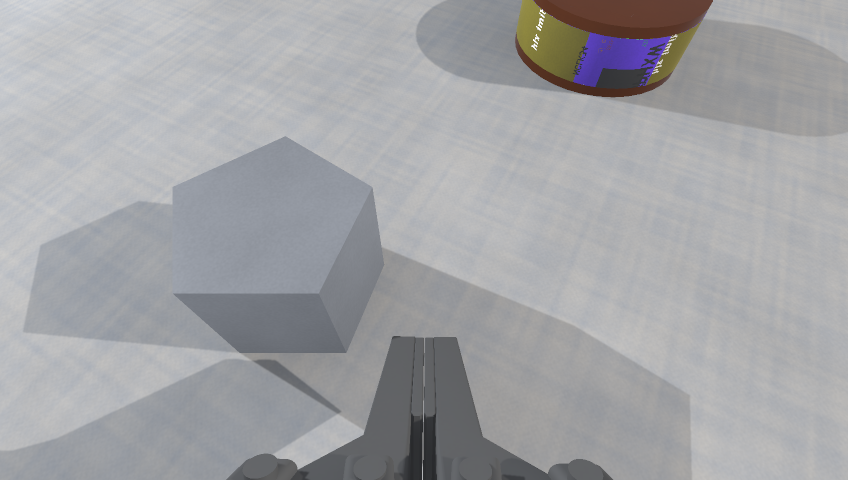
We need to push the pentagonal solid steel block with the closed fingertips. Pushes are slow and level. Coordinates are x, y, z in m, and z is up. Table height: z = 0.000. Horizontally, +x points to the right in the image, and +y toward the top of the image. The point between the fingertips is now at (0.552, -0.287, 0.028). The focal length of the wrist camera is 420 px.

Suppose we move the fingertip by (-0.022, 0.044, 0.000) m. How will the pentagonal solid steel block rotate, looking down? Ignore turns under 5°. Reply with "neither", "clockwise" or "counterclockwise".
counterclockwise

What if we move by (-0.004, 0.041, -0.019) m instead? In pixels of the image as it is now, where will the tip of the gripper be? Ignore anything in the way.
(413, 265)
